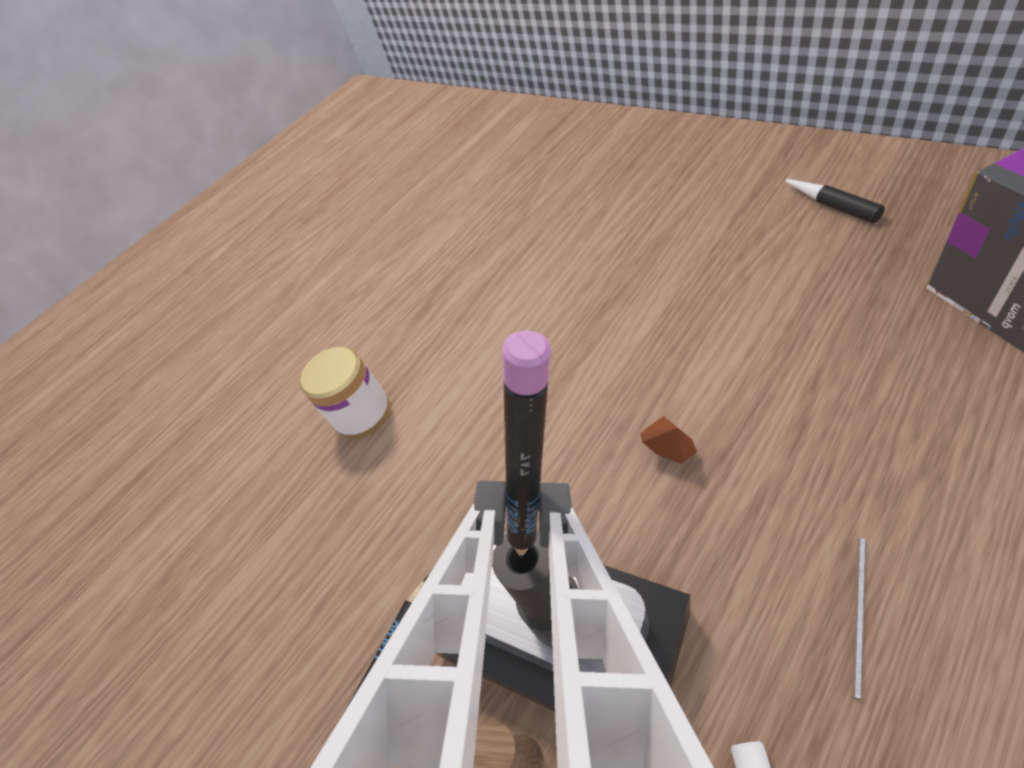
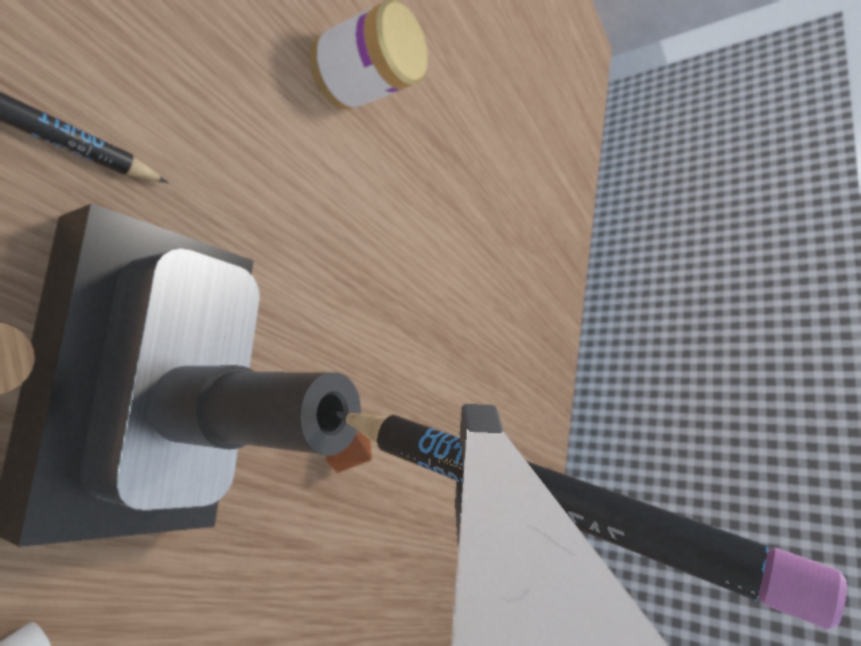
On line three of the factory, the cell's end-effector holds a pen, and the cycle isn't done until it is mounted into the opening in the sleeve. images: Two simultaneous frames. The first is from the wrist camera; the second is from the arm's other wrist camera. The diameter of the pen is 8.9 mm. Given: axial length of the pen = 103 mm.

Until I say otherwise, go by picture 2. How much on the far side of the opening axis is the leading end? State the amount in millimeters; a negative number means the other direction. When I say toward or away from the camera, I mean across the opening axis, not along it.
0.0
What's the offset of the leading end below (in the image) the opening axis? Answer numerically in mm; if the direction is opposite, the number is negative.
0.0
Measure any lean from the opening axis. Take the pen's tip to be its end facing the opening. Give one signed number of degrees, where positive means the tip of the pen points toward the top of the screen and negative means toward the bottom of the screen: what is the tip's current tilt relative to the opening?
13
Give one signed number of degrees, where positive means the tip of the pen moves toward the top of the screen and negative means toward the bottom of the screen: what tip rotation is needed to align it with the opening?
-13
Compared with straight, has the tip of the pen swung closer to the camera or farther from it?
closer
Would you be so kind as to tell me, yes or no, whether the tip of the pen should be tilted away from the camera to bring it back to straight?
Yes
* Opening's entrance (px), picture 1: [522, 557]
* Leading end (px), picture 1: [521, 555]
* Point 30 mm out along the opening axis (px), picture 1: [498, 519]
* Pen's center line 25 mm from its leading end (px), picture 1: [521, 523]
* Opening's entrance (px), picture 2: [332, 413]
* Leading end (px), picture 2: [337, 413]
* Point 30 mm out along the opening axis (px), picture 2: [429, 419]
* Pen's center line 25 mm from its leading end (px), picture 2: [418, 444]
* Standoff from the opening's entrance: 1.6 mm
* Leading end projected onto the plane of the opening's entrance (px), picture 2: [332, 413]
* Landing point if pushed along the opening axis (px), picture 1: [522, 557]
